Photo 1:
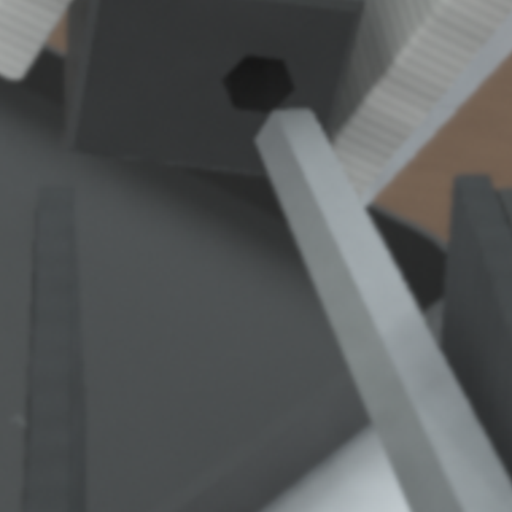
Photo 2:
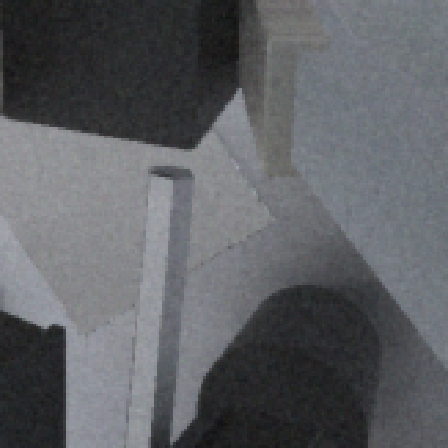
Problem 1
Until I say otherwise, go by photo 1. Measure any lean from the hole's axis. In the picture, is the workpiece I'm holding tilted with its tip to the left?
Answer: Yes

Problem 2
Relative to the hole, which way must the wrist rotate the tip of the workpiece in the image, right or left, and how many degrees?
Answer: Right, 5 degrees

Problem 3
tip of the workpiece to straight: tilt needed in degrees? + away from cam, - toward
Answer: -13°

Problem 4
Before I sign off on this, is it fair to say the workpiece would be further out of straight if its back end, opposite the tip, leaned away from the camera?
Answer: No

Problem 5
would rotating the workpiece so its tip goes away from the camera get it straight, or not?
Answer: no

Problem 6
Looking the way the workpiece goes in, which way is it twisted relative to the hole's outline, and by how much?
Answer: Counterclockwise, 8°

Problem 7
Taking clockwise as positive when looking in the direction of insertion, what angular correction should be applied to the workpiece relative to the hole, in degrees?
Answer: 8°

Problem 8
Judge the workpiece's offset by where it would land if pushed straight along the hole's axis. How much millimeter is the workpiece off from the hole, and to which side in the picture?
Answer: 2 mm to the right

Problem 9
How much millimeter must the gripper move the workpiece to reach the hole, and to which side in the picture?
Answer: 2 mm to the left

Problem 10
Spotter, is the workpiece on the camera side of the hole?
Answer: No
